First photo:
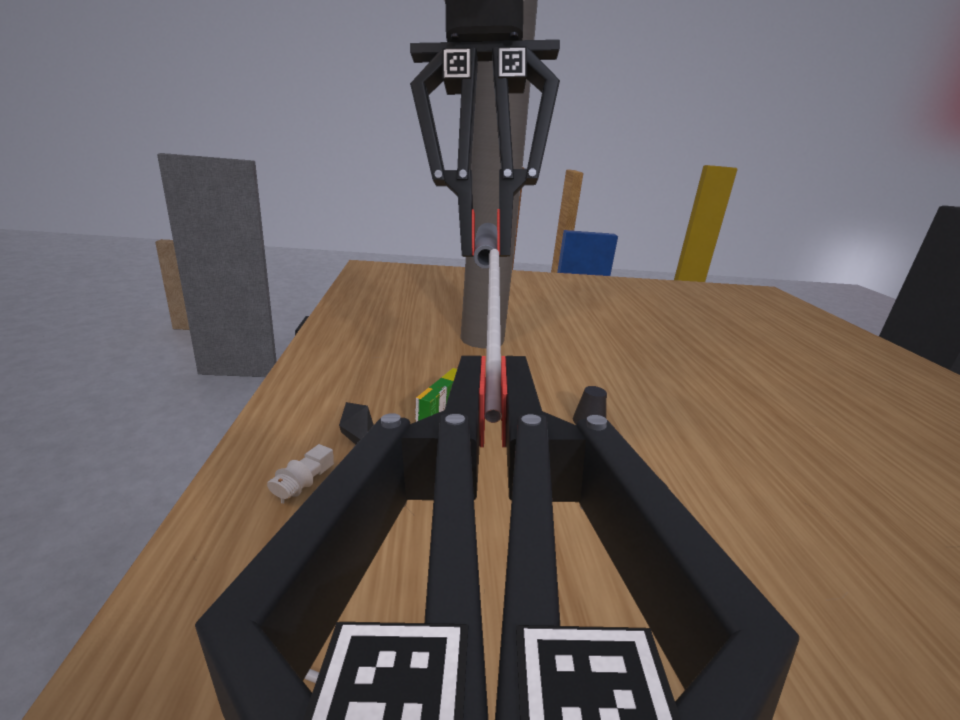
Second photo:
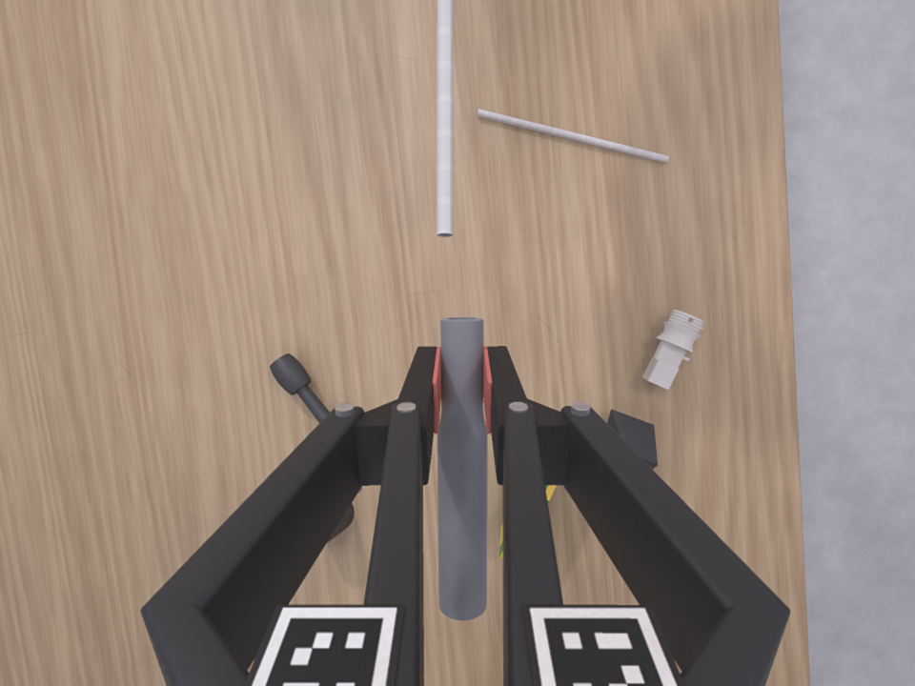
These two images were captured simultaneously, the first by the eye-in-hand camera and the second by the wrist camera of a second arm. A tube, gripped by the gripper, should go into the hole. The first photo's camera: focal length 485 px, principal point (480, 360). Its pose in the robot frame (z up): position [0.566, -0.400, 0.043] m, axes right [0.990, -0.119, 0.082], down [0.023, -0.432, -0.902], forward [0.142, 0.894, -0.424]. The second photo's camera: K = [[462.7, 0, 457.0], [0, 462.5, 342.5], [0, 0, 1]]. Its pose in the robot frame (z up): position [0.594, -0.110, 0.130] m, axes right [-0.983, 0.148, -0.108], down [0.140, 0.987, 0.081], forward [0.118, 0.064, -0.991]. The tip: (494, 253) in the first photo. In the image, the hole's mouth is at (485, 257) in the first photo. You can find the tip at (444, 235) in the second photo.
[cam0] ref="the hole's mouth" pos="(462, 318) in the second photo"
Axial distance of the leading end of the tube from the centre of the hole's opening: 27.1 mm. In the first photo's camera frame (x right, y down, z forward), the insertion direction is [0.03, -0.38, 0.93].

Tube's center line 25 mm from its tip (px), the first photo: (494, 269)
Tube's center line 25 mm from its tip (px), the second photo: (445, 157)
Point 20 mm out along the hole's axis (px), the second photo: (461, 258)
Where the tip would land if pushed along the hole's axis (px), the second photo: (445, 320)
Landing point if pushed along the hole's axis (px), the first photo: (494, 245)
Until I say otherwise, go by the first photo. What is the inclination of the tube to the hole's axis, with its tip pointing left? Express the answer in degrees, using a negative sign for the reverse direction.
0
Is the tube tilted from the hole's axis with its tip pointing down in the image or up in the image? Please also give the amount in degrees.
9 deg up
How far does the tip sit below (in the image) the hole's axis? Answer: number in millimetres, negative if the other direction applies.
-6.9
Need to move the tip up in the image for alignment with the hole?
No
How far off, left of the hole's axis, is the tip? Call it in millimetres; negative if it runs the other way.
-5.3
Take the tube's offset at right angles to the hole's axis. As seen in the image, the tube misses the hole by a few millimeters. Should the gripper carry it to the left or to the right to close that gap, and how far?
To the left, 5.3 mm
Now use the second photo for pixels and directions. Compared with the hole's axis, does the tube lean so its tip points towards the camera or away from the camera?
Towards
